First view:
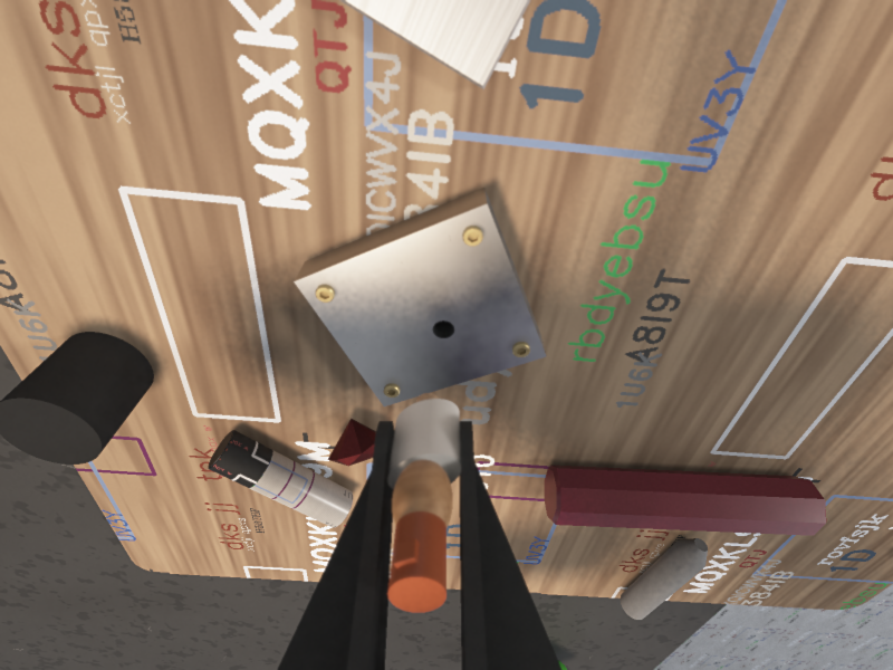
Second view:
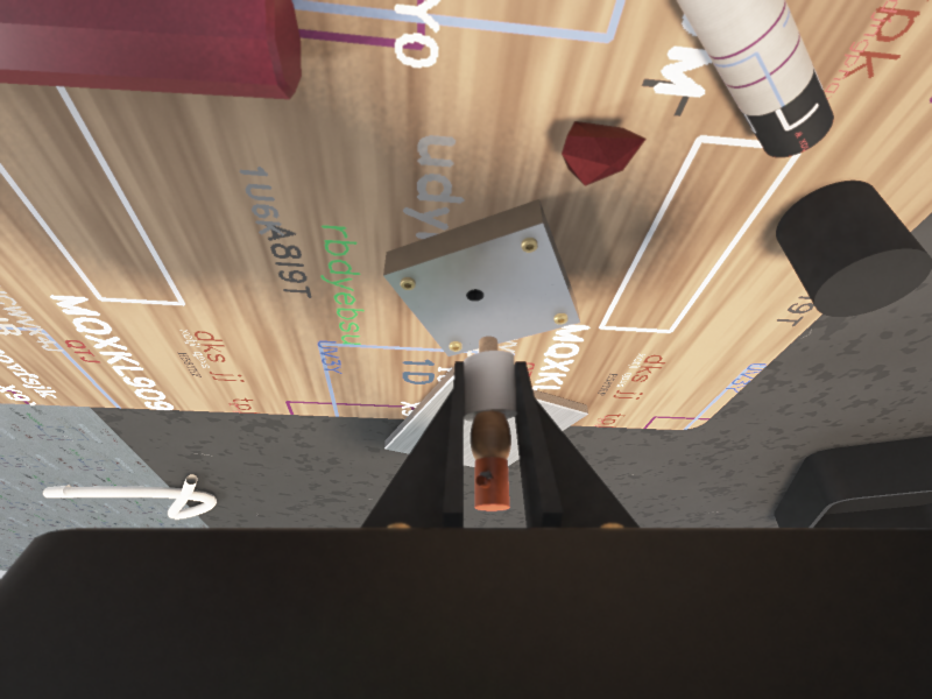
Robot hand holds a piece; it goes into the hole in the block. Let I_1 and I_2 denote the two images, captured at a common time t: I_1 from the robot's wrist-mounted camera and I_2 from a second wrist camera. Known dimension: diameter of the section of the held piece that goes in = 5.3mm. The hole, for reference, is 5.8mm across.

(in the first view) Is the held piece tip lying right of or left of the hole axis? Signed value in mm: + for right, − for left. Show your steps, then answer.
Leading end at (428, 401), hole at (443, 329)
Gap along the axis ≈ 21.5 mm
Pushed straight in, it lands at (431, 343)
Its miss has a component of 11.6 px left
Scale that way ≈ 3.81 px/mm
Offset = 11.6 / 3.81 = 3.0 mm
Final answer: -3.0

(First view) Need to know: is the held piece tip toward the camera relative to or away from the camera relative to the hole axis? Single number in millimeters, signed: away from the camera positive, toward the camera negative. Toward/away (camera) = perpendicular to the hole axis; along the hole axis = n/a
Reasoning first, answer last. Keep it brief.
The first view: leading end at (428, 401), hole at (443, 329)
The second view: leading end at (488, 340), hole at (475, 295)
Let g be the gap along the axis, d the offset away from the first view's camera, and s the offset to the right in the first view
s ≈ -3.0 mm
In the first view it looks 16.6 mm out along the axis: 0.59 g + 0.81 d + 0.02 s = 16.6
In the second view it looks 12.8 mm out along the axis: 0.74 g - 0.67 d - 0.05 s = 12.8
Solving: g = 21.5 mm, d = 4.9 mm
Final answer: 4.9

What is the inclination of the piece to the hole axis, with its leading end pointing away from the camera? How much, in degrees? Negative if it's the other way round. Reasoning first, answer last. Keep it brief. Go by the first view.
Leading end at (428, 401)
30 mm back along its center line: (422, 507)
If it were straight, that would be at (421, 523)
The difference has a component of 14.1 px toward the camera
At about 3.23 px/mm, that's 14.1 / 3.23 = 4.4 mm
Its rear end leans asin(4.4 / 30) = 8° that way, so its leading end points away from the camera
Final answer: 8

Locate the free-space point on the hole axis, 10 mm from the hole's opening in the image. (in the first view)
(443, 354)

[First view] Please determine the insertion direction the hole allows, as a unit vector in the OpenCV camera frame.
[0.01, -0.60, 0.80]

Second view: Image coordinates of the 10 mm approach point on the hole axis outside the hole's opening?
(475, 319)

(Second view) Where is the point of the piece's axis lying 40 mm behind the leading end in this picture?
(491, 483)

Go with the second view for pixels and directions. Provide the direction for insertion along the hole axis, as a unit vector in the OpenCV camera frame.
[-0.01, -0.81, 0.59]

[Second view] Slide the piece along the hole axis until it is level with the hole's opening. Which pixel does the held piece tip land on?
(485, 284)

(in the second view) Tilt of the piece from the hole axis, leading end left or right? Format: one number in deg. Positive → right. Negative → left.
1
